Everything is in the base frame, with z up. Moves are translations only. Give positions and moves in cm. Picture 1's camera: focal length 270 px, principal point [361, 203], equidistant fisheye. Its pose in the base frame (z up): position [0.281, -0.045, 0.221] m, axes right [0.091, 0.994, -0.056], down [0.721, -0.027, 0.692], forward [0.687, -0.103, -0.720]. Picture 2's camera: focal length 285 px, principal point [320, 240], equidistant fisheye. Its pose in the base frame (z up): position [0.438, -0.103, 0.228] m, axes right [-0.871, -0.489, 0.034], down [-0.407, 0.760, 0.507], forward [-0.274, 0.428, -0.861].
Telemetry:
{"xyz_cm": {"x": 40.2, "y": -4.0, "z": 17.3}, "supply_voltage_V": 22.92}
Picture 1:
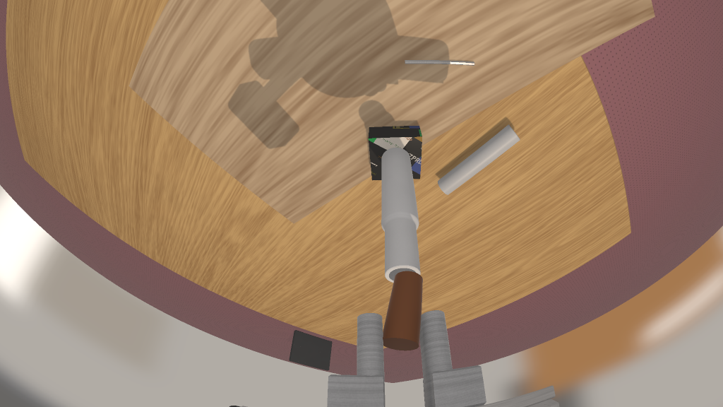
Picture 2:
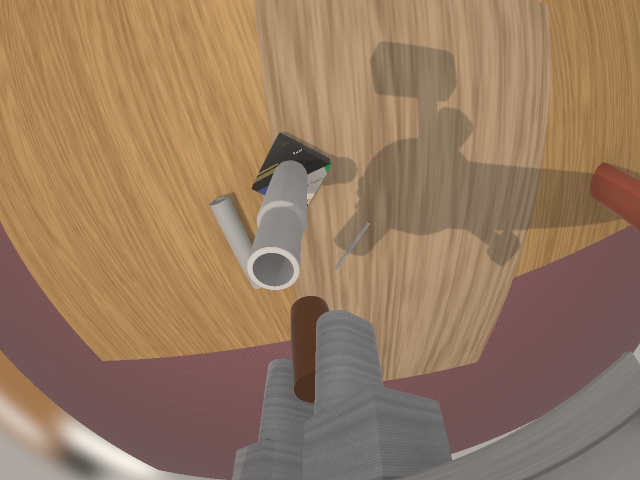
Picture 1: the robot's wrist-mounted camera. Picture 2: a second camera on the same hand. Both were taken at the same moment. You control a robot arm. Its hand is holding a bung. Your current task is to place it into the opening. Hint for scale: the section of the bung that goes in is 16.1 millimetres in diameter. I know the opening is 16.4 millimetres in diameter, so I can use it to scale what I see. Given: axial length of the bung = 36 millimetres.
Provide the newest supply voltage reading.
22.92 V

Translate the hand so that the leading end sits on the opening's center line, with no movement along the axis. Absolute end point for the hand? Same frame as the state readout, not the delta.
{"x": 41.9, "y": -4.2, "z": 17.3}
